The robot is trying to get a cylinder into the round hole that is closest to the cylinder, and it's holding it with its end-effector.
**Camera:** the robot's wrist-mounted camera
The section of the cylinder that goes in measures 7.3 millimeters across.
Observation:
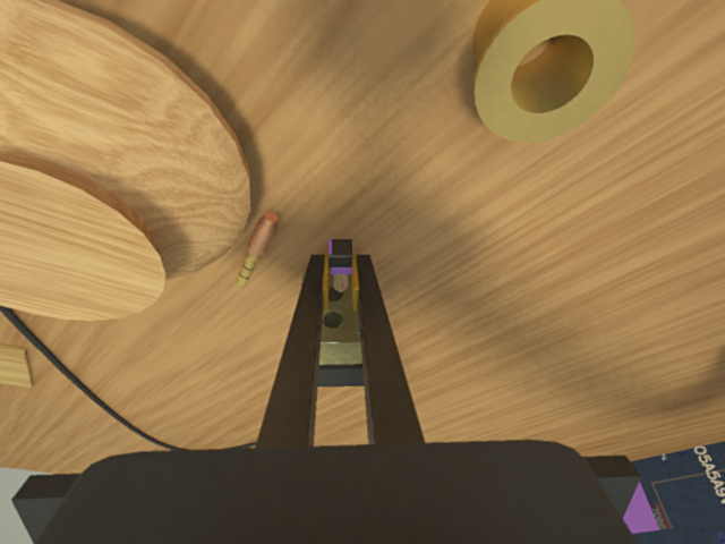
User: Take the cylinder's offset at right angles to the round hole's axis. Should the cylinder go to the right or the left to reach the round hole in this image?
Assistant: The left
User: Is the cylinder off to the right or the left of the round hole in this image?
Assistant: The right
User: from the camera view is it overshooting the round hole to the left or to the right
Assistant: to the right
